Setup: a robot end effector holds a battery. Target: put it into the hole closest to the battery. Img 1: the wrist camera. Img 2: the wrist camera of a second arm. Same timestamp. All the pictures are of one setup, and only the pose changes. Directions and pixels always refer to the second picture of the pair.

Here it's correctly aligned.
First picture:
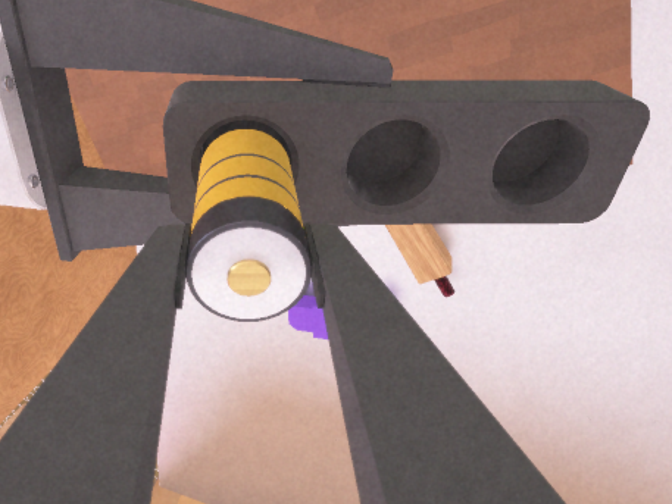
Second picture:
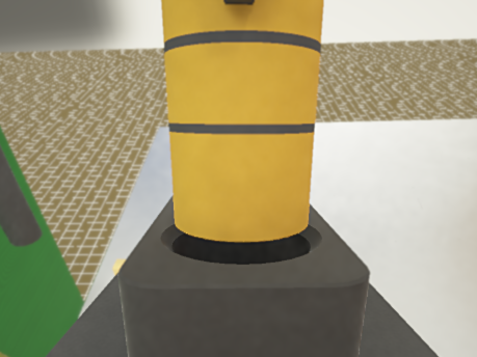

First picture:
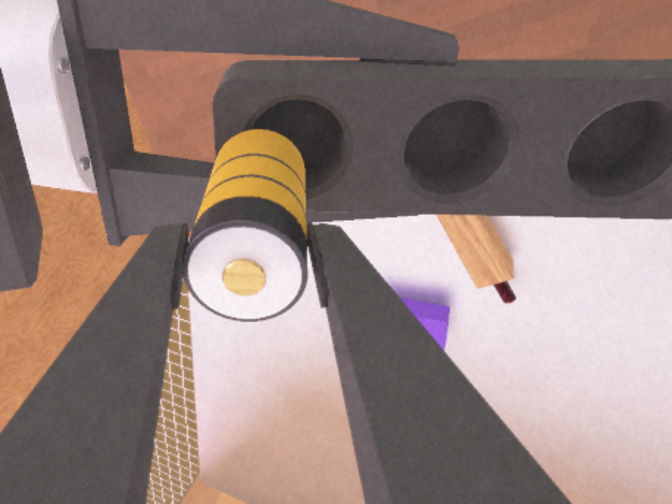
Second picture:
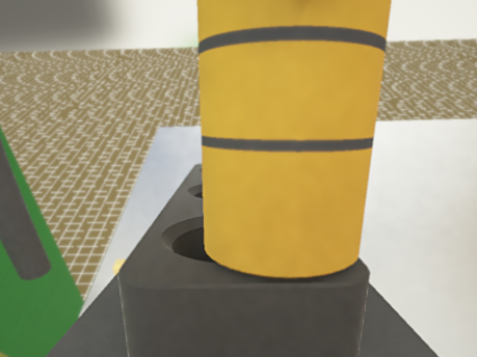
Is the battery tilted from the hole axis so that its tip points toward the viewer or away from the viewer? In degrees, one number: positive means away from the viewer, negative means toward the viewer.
0

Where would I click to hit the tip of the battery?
(280, 246)

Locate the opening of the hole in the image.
(241, 233)

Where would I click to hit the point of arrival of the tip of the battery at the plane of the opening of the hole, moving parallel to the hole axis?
(279, 251)

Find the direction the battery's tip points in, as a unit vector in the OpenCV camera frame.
[0.00, 0.94, 0.34]

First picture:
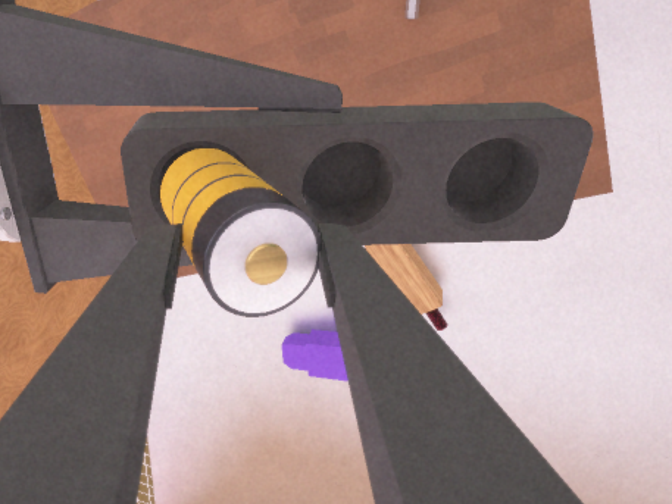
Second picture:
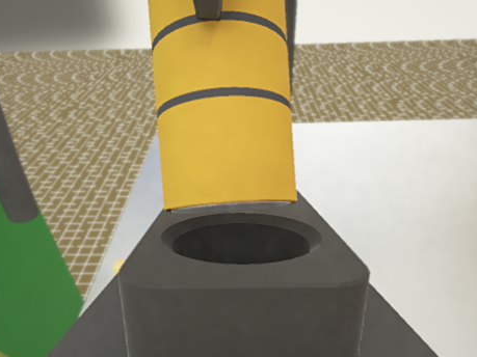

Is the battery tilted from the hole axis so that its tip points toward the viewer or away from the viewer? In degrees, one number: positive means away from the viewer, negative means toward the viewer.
-18

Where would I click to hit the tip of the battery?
(231, 208)

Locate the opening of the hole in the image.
(241, 233)

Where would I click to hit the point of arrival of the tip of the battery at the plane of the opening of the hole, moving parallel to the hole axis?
(231, 231)

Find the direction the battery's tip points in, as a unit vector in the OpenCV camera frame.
[0.07, 1.00, 0.04]

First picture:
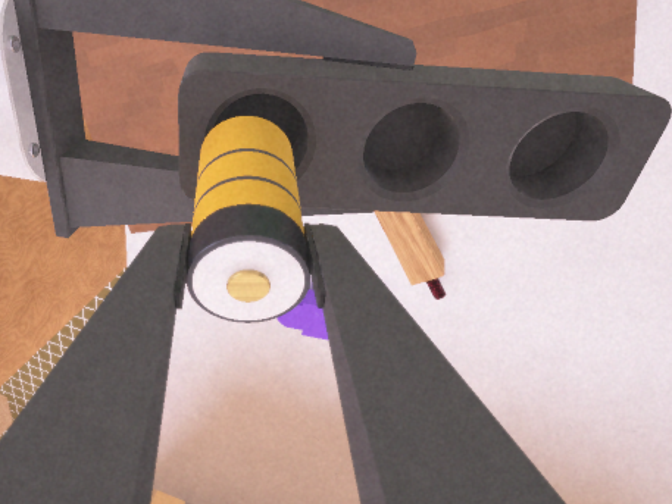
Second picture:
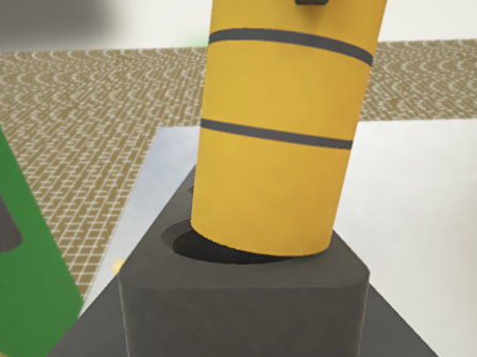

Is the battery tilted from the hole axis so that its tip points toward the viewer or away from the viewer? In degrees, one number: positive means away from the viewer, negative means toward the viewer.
0

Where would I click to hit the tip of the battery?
(259, 230)

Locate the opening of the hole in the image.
(241, 233)

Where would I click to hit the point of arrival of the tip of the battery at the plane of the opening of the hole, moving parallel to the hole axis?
(259, 239)

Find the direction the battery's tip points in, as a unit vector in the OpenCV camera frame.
[-0.14, 0.93, 0.33]

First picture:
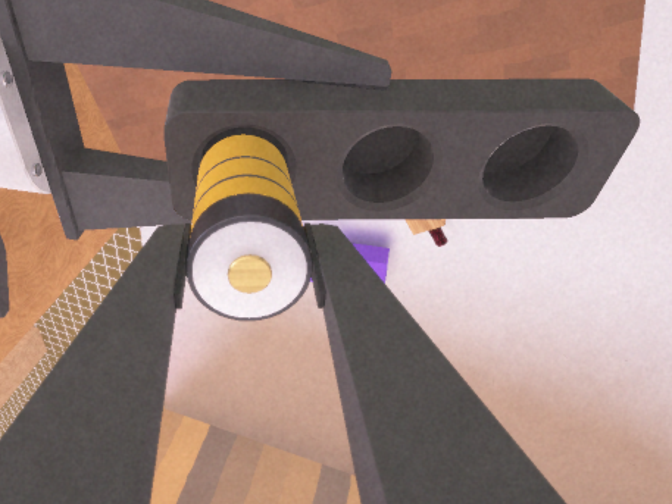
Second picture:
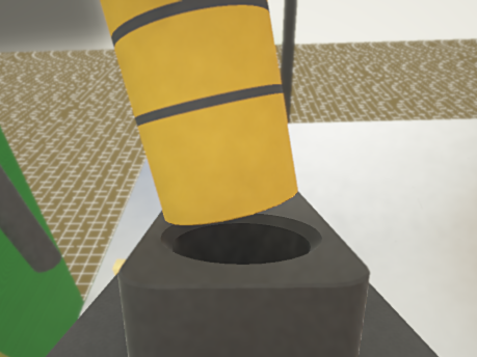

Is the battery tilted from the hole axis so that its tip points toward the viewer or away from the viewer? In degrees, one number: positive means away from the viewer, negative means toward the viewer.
0

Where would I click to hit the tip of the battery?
(231, 203)

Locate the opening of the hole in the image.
(241, 233)

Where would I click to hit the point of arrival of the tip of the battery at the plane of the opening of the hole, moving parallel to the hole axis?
(231, 233)

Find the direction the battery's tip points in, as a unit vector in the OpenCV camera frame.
[0.21, 0.92, 0.33]

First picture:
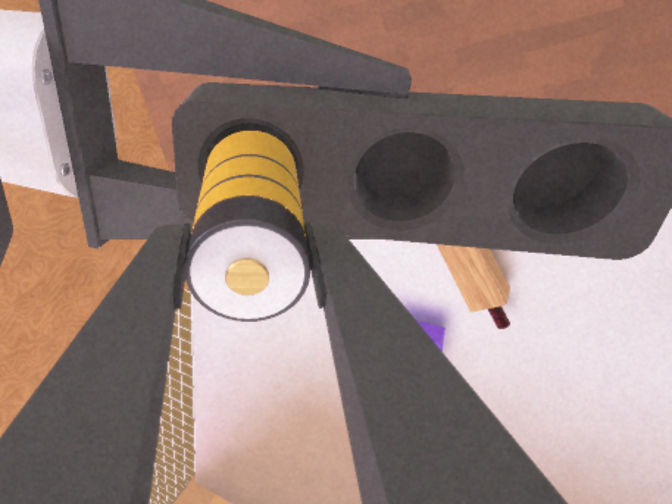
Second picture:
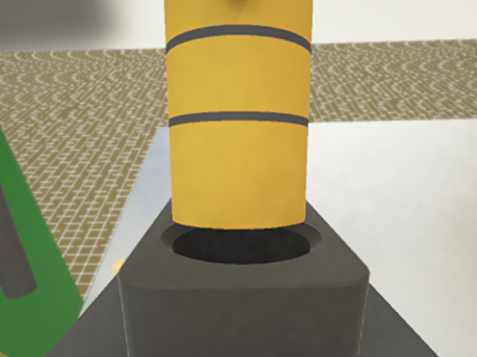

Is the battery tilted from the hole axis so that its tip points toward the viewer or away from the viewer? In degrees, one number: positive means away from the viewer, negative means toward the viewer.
-8

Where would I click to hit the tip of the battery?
(238, 219)

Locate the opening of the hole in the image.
(241, 233)

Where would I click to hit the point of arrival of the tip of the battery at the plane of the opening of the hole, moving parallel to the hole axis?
(238, 232)

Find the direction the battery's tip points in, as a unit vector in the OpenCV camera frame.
[0.00, 0.98, 0.21]
